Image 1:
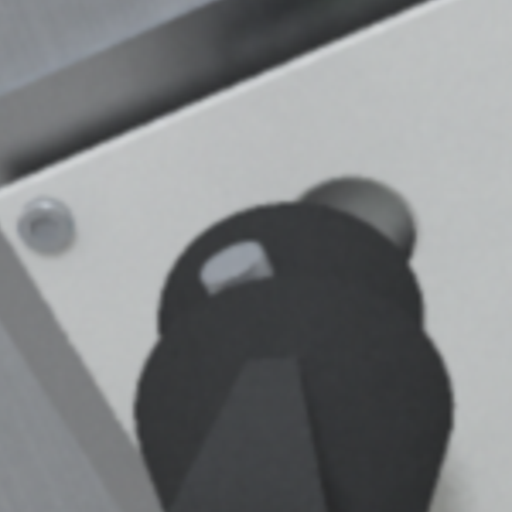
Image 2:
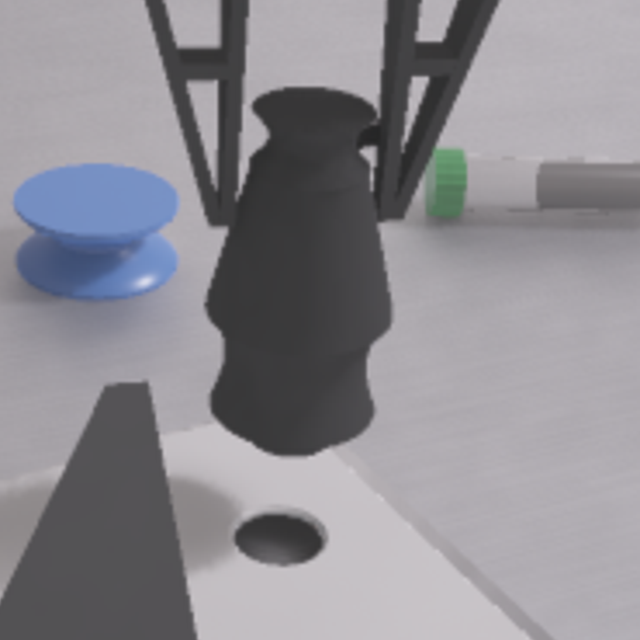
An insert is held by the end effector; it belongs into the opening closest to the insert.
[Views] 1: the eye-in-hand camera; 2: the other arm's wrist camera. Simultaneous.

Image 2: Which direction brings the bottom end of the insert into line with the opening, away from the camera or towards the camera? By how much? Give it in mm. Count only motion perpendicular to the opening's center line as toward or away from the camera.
towards, 7.6 mm
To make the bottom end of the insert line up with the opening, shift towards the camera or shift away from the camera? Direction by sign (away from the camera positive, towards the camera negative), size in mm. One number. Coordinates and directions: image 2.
-7.6
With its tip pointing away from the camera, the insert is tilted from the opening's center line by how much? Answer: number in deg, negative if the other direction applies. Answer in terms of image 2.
0
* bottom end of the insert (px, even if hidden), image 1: (291, 296)
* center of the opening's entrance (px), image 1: (350, 243)
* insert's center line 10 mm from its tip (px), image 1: (292, 340)
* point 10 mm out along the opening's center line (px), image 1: (353, 281)
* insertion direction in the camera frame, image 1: [-0.06, -0.53, 0.85]
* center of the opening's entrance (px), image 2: (278, 534)
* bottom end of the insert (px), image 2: (289, 433)
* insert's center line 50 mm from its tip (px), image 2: (309, 175)
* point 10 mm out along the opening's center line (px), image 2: (282, 490)
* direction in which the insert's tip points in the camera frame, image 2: [-0.04, 0.83, 0.55]
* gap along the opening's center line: 17.0 mm
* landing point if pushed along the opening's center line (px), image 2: (283, 509)
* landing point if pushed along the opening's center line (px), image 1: (289, 231)
